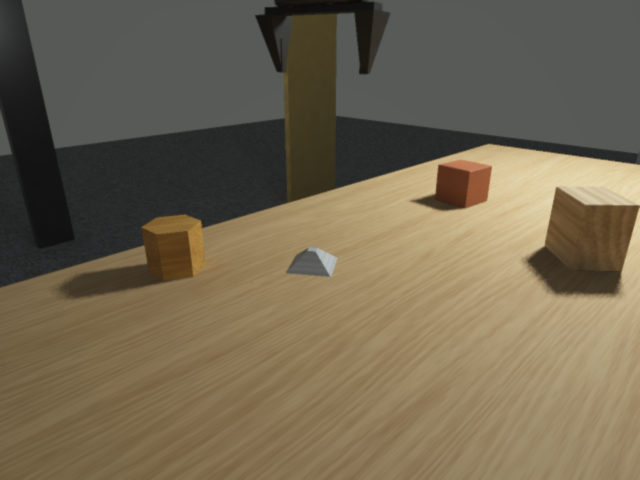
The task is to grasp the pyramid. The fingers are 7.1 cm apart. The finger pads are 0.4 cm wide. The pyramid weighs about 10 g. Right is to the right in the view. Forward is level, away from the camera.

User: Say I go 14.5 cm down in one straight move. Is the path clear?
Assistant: Yes
